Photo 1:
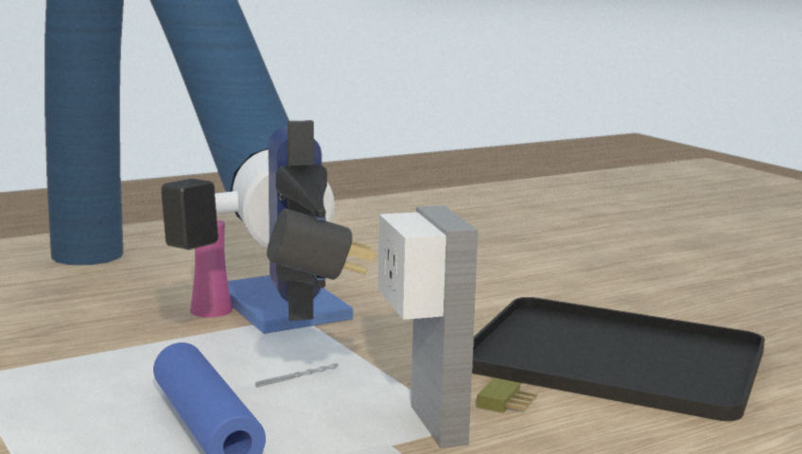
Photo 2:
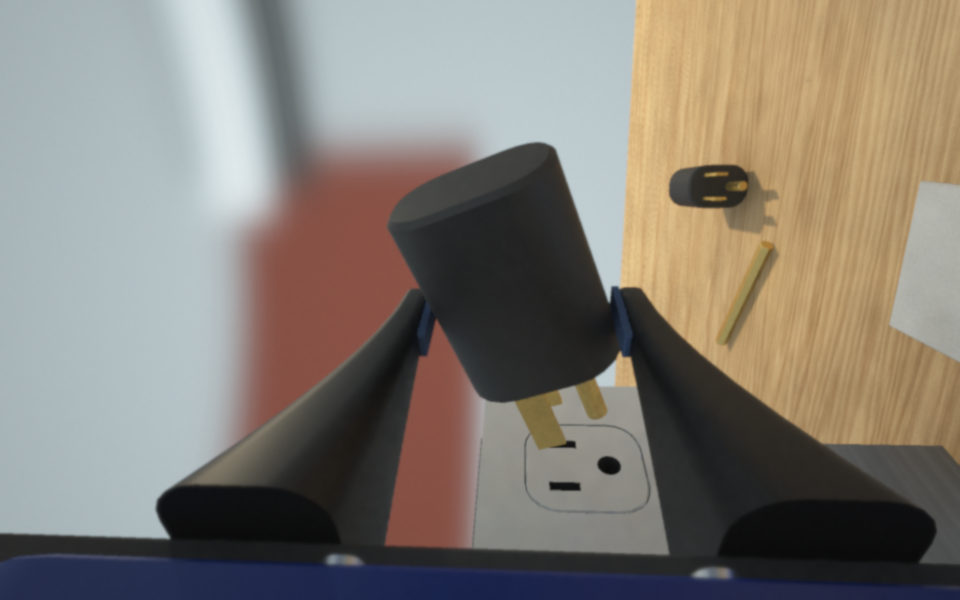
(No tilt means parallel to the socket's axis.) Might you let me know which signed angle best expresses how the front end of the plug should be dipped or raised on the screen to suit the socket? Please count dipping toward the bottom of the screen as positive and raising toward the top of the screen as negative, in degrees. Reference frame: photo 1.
-19°
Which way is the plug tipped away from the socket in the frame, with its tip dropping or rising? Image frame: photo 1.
dropping
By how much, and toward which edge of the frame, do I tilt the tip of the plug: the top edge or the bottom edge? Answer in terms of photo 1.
19° toward the top edge
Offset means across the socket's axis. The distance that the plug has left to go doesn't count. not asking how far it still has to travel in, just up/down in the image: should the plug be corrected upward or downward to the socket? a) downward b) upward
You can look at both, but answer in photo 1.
a
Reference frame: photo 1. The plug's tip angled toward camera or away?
away
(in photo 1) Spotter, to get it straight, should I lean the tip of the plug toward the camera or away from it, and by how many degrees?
Toward the camera, 8°
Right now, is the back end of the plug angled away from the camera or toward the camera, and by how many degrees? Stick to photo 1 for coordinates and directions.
Toward the camera, 8 degrees
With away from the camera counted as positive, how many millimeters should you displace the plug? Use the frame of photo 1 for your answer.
2.0 mm
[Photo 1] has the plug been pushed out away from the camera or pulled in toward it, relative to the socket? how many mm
pulled in toward the camera, 2.0 mm
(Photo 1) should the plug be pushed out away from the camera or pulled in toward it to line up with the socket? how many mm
pushed out away from the camera, 2.0 mm
